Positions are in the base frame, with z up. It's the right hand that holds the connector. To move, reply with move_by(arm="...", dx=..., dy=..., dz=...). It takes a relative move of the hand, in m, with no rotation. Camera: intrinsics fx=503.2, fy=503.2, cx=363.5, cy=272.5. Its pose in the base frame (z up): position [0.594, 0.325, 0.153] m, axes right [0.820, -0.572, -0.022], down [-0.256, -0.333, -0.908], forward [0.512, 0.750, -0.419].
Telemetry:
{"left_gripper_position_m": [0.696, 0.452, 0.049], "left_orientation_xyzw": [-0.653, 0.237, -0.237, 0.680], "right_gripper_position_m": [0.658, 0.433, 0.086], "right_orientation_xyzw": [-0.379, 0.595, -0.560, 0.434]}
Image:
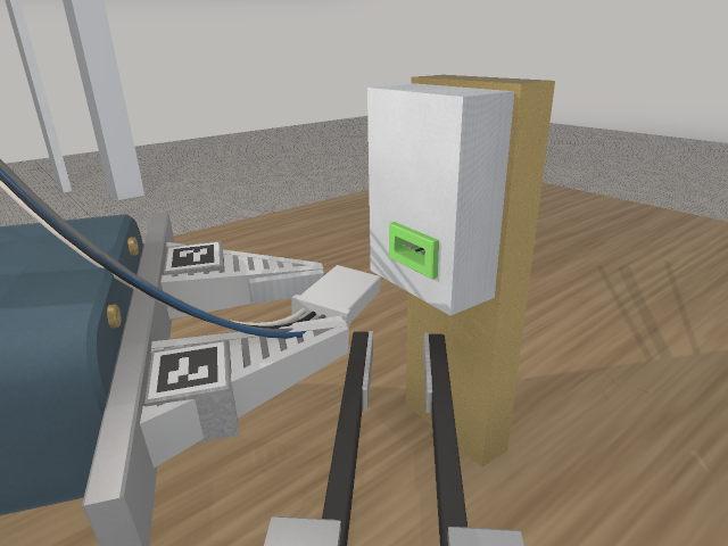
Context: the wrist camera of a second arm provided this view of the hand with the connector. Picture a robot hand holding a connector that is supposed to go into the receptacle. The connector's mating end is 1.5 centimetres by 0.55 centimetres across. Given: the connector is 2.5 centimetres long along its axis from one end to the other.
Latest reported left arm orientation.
[-0.653, 0.237, -0.237, 0.680]
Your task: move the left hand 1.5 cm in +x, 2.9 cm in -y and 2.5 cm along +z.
move_by(arm="left", dx=0.015, dy=-0.029, dz=0.025)
